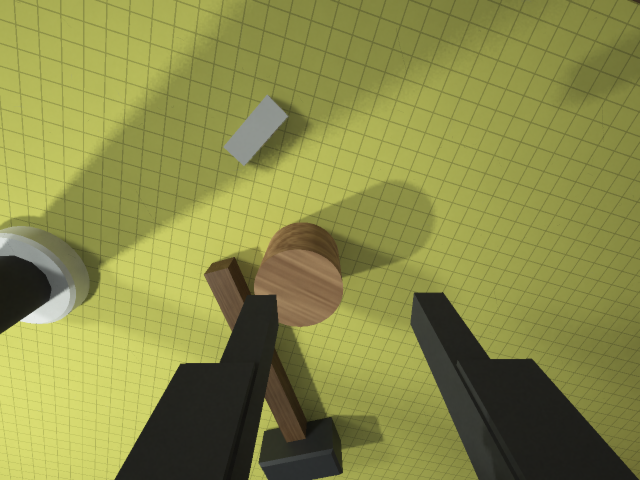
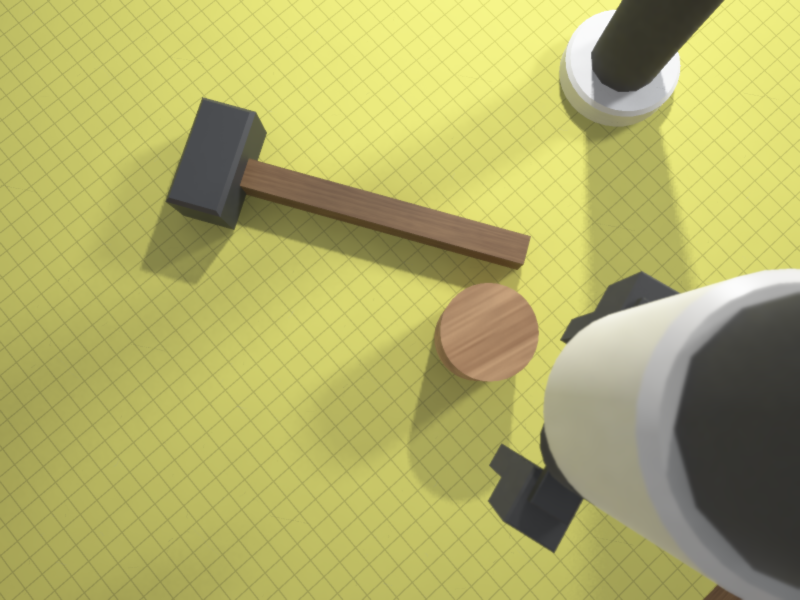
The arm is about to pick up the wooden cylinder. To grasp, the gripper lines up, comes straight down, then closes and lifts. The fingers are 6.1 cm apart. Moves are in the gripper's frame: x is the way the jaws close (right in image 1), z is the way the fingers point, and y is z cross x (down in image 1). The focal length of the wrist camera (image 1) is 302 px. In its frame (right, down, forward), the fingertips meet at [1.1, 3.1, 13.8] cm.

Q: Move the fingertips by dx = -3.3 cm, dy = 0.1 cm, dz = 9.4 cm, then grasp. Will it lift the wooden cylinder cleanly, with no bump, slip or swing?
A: No.
